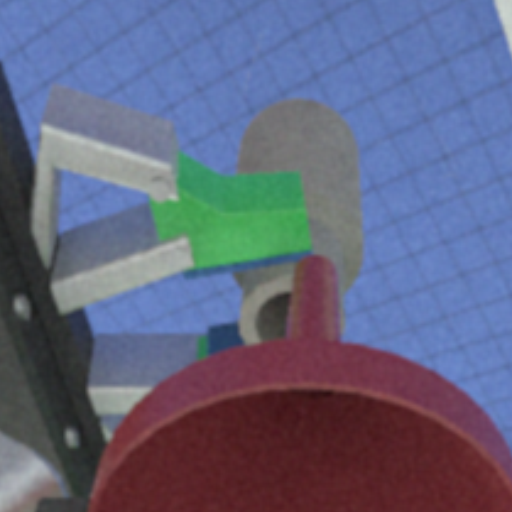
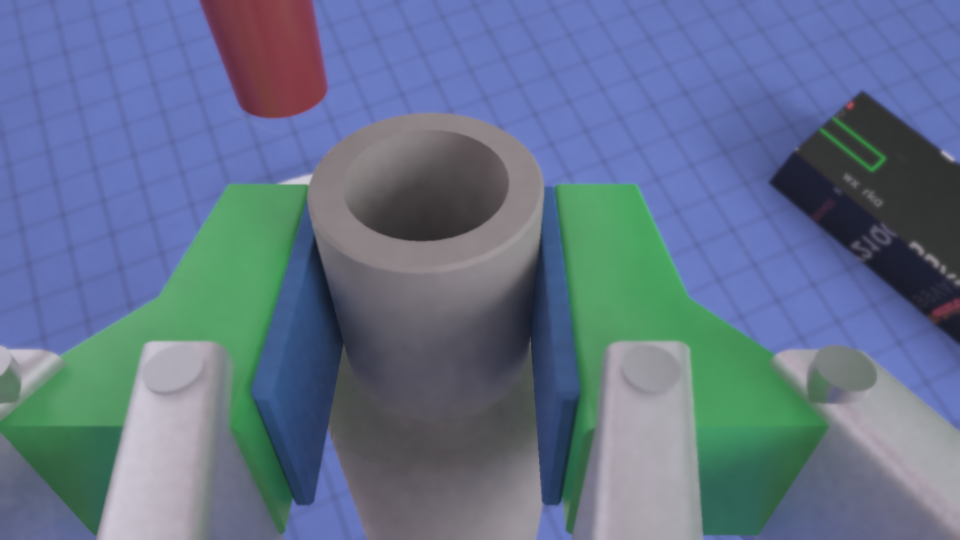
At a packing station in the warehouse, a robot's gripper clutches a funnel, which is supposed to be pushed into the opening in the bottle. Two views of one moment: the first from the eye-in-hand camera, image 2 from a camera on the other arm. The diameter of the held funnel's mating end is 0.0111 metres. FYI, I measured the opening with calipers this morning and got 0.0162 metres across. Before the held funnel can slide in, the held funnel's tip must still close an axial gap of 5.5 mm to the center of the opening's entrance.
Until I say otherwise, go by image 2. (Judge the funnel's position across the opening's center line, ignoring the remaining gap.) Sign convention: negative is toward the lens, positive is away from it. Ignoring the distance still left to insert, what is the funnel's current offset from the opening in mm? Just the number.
10.1
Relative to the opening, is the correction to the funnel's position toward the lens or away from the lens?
Toward the lens
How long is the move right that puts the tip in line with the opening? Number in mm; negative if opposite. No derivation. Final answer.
+12.2
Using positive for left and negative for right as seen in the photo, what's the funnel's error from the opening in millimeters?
+12.2 mm
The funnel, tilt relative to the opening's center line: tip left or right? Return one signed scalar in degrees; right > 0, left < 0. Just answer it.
+1
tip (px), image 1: [315, 274]
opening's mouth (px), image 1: [292, 324]
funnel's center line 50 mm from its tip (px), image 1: [311, 422]
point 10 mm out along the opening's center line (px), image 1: [291, 350]
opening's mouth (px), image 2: [426, 181]
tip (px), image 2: [282, 90]
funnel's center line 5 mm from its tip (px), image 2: [270, 44]
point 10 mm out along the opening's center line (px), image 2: [419, 93]
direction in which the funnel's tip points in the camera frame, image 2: [0.01, 0.65, 0.76]
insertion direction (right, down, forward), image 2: [0.00, 0.66, 0.75]
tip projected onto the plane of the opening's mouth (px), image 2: [294, 135]
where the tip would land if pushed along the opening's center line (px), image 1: [315, 261]
